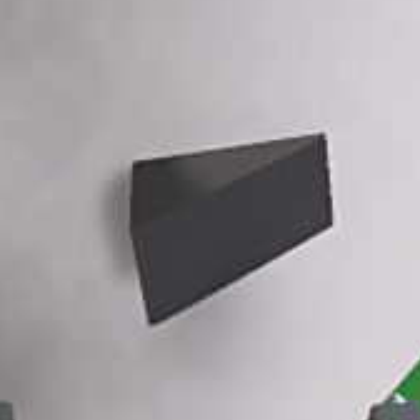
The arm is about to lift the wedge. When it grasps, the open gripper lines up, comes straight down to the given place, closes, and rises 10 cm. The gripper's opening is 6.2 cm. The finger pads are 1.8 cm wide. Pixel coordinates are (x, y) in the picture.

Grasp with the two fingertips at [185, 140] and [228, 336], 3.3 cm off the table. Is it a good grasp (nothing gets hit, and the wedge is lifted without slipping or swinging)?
Yes.
